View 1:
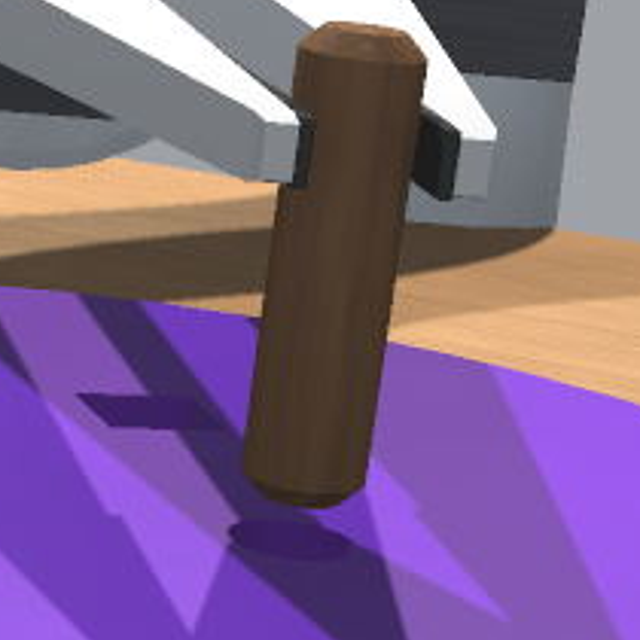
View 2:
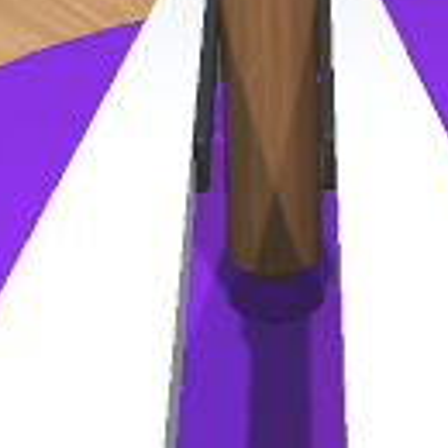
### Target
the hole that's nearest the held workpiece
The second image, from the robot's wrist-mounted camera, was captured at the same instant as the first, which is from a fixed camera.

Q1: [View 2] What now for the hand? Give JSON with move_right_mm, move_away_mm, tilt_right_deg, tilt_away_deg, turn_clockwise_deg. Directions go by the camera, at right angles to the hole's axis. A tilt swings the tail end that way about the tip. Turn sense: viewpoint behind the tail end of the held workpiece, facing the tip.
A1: {"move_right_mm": 0.1, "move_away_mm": -0.1, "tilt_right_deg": 0, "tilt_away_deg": 0, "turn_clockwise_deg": 0}
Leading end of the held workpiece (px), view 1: [299, 496]
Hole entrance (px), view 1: [291, 539]
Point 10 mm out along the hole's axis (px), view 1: [309, 411]
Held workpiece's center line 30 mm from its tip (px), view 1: [356, 100]
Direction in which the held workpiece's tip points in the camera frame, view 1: [-0.11, 0.95, 0.28]
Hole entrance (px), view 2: [276, 292]
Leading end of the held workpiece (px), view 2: [274, 261]
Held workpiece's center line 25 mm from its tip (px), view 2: [269, 31]
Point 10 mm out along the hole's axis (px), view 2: [274, 202]
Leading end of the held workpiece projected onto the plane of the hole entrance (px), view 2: [275, 291]
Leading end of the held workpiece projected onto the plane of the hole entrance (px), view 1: [293, 539]
